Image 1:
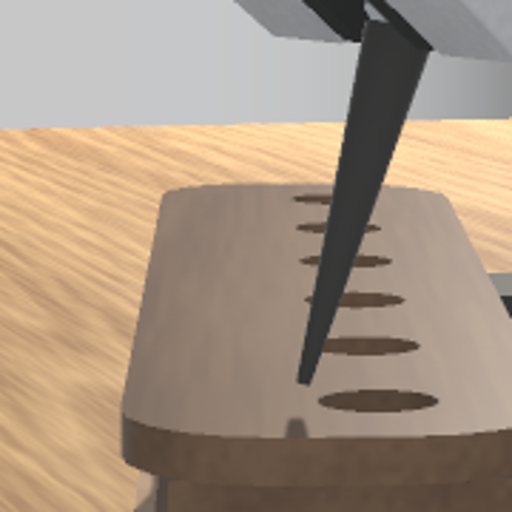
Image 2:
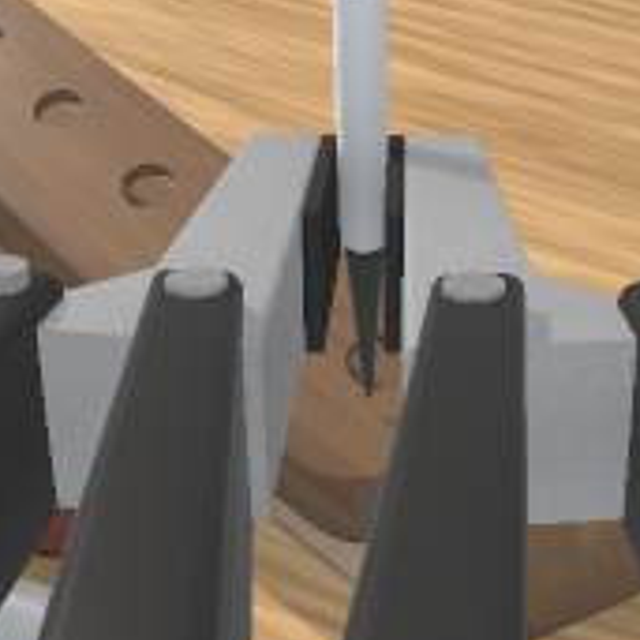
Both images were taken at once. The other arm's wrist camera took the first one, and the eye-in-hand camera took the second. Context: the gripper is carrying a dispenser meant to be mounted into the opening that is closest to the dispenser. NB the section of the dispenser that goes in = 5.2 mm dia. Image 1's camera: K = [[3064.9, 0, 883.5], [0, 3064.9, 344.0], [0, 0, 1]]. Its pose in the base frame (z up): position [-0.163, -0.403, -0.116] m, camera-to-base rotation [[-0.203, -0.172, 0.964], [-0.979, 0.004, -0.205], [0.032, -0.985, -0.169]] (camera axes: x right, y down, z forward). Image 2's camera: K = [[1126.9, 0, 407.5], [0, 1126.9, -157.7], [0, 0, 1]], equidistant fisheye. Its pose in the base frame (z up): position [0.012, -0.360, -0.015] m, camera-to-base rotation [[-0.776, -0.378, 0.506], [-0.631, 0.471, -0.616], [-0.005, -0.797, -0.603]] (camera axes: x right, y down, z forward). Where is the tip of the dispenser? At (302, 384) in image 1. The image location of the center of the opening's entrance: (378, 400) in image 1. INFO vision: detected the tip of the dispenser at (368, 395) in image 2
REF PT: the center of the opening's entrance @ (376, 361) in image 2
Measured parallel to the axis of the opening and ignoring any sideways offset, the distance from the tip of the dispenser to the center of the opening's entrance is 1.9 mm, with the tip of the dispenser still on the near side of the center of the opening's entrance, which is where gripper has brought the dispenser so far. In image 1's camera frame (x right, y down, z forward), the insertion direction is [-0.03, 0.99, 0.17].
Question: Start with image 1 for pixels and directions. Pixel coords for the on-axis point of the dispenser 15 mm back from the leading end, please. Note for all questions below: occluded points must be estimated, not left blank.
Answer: (357, 185)
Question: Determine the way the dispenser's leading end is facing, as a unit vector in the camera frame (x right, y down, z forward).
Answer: [-0.25, 0.96, -0.10]
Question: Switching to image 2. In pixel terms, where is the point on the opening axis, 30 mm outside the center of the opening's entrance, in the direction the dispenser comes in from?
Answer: (370, 249)
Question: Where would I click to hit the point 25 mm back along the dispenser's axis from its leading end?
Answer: (364, 254)
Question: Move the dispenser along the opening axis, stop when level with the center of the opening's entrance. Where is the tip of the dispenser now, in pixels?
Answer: (368, 401)
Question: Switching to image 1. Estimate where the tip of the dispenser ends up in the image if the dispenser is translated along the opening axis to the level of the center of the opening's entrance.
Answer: (302, 409)
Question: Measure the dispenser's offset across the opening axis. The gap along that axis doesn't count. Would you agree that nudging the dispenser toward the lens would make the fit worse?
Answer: Yes
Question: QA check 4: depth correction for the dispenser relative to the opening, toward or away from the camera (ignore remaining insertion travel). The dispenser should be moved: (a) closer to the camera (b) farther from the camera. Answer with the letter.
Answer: b
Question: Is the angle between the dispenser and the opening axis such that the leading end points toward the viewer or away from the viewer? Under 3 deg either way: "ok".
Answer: toward
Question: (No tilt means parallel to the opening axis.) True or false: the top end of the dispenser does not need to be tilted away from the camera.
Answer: True
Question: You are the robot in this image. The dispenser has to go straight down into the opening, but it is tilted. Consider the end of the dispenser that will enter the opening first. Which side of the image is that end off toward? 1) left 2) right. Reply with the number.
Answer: 1
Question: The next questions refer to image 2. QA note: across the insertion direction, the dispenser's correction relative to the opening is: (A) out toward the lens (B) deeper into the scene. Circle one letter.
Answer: B
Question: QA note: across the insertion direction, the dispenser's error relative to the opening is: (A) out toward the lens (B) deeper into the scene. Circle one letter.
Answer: A
